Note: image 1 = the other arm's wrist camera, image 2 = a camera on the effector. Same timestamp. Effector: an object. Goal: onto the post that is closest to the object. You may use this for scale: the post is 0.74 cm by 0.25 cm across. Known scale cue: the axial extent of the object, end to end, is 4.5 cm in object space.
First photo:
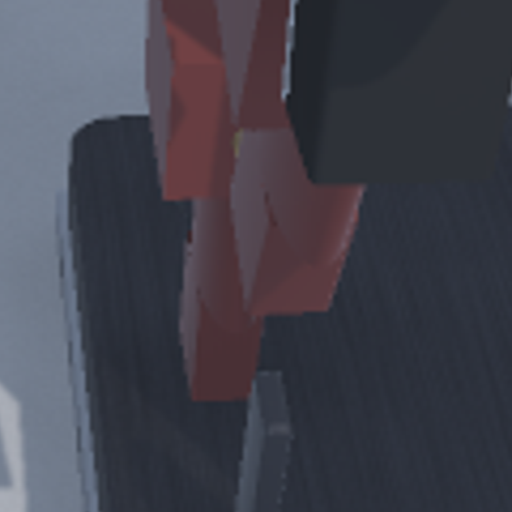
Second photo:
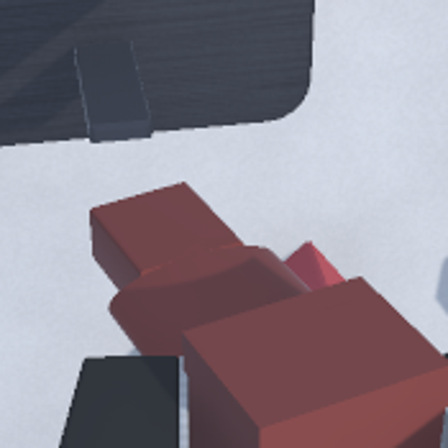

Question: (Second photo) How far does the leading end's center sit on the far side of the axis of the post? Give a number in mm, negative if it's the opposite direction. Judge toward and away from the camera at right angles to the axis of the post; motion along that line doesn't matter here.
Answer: 1.3
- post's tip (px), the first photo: (273, 397)
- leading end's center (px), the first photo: (277, 251)
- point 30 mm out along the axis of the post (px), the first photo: (312, 122)
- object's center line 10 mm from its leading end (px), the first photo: (296, 183)
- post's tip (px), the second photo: (121, 133)
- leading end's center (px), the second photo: (138, 219)
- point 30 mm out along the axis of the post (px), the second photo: (152, 273)
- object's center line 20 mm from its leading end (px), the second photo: (220, 314)
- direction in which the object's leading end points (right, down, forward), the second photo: [-0.38, -0.57, 0.73]
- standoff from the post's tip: 17.2 mm
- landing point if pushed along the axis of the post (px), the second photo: (122, 143)
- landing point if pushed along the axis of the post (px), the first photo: (258, 398)
